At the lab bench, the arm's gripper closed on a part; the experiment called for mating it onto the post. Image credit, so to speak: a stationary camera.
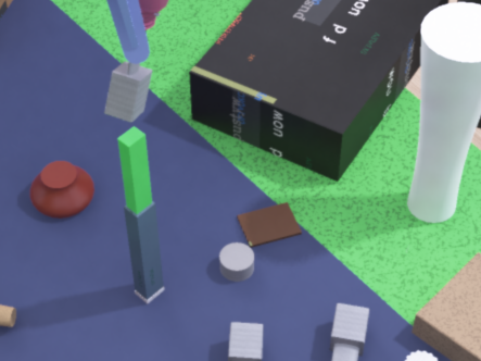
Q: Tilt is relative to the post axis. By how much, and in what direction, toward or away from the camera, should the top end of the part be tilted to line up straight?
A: 21° toward the camera
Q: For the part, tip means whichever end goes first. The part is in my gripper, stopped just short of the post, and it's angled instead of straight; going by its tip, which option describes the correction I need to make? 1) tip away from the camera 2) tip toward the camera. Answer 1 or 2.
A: 1
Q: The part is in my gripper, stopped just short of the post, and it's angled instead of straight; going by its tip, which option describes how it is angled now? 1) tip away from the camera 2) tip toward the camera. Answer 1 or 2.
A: 2
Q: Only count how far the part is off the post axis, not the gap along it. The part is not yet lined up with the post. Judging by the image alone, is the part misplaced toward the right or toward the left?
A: Toward the left
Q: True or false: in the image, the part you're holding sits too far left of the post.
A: True
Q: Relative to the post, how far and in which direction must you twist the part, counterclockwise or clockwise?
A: Twist it 25° clockwise.
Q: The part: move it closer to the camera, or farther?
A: Closer
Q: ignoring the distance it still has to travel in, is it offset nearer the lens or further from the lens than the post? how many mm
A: further from the lens, 4.6 mm
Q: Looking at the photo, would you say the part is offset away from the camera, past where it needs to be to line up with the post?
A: Yes
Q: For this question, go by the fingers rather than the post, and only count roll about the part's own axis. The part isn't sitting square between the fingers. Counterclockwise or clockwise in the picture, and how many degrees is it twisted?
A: Clockwise, 24°
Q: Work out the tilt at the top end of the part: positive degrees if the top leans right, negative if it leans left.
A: +17°
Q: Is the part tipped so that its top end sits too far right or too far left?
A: right
